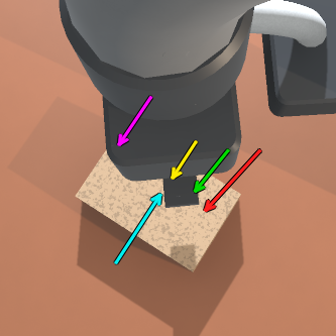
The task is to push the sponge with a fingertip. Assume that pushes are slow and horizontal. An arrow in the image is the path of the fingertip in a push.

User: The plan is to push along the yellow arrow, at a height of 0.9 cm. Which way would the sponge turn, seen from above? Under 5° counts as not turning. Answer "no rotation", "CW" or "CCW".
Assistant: no rotation

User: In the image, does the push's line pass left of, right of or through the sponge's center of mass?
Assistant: Through it

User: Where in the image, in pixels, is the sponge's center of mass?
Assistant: (159, 197)

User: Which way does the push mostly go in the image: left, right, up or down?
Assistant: down

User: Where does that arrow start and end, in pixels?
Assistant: From (195, 142) to (172, 177)
